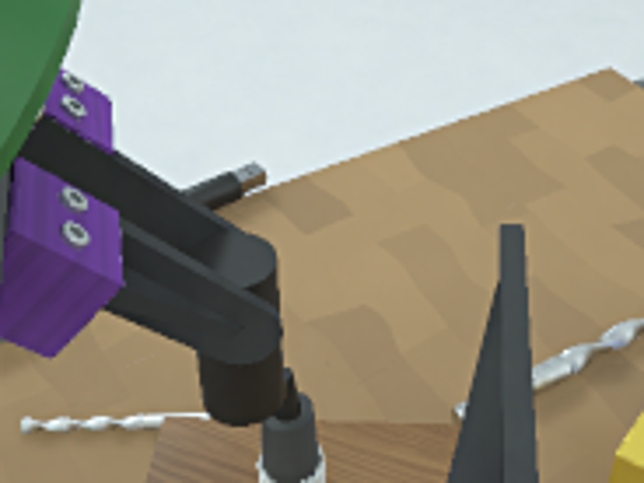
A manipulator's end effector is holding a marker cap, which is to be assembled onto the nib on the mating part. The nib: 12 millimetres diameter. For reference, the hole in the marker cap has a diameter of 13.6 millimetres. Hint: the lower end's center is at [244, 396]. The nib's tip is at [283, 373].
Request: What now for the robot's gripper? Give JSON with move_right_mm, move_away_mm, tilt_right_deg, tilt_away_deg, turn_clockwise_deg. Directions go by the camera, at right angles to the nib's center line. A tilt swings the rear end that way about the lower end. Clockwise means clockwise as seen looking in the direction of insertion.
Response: {"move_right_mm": 7.9, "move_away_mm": 5.0, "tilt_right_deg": -1, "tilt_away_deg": -1, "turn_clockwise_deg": 0}
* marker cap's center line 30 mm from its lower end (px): [232, 276]
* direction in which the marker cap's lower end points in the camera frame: [-0.06, 0.79, 0.61]
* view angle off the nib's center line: 42.8°
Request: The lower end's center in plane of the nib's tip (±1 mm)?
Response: yes
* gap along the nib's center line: 0.4 mm
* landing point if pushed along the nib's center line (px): [244, 398]
